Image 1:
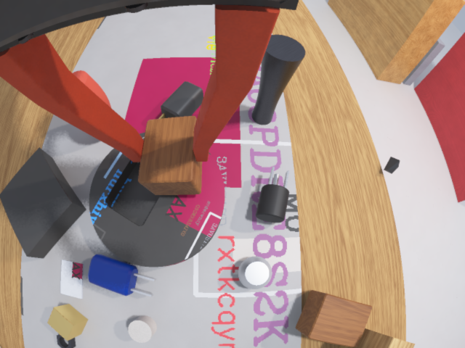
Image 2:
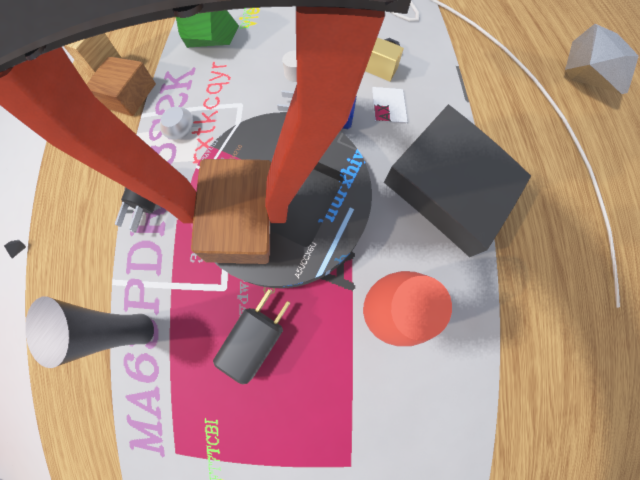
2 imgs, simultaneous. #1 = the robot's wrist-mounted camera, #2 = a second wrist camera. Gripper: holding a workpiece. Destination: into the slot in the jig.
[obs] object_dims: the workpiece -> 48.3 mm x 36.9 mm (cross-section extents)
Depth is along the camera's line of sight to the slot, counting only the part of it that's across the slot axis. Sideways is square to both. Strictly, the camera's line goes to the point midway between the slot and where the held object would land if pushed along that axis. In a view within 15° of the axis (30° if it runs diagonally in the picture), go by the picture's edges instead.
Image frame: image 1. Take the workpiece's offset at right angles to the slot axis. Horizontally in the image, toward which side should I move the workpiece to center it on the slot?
The left.
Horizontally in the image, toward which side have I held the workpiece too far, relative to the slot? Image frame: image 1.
The right.
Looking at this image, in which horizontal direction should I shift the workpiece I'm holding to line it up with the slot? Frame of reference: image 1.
To the left.
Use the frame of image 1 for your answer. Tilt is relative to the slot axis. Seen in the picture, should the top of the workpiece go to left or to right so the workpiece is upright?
right
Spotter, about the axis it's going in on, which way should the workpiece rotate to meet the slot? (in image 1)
Clockwise
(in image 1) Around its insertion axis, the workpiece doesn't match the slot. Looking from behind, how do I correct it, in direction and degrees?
Clockwise by 27°
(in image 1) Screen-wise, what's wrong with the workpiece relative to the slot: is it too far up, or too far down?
It's too far up on the screen.
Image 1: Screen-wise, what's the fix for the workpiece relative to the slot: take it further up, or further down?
Take it further down on the screen.
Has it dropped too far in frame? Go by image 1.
No
